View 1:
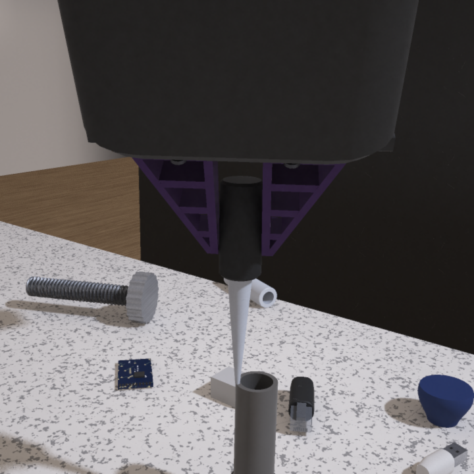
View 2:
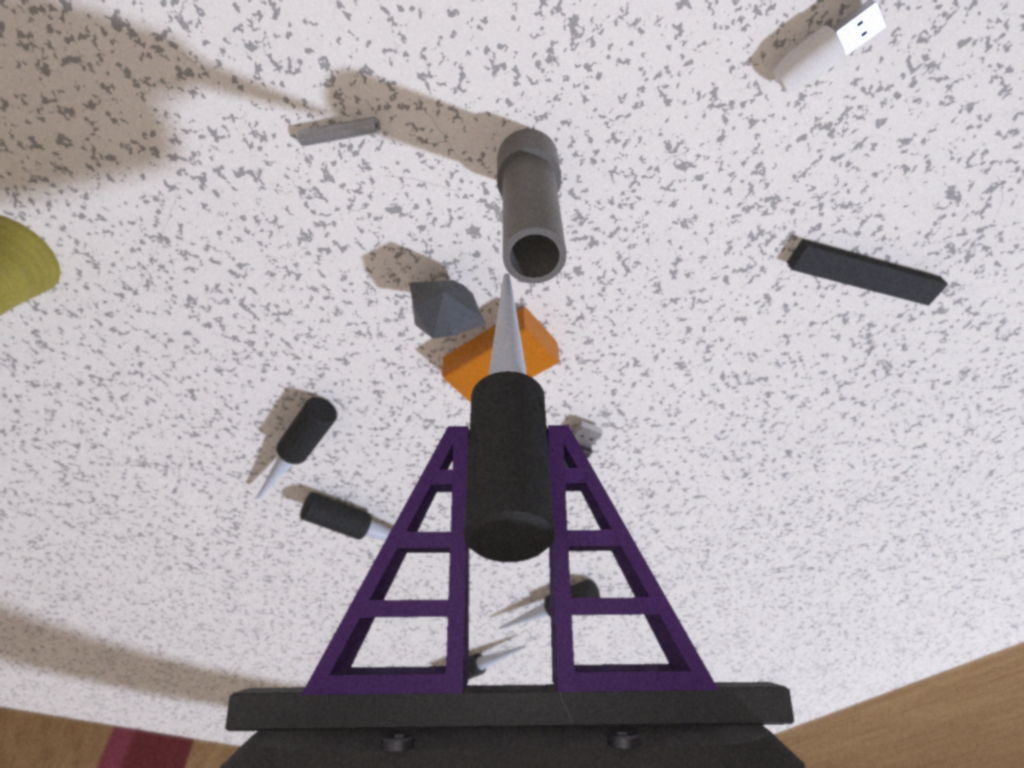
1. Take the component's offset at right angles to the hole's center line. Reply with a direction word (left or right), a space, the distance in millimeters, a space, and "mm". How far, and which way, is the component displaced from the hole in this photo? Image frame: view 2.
left 8 mm

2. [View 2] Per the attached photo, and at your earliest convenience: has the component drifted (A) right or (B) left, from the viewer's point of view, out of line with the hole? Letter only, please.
B

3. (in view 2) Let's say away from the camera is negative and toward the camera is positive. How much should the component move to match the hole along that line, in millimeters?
+5 mm
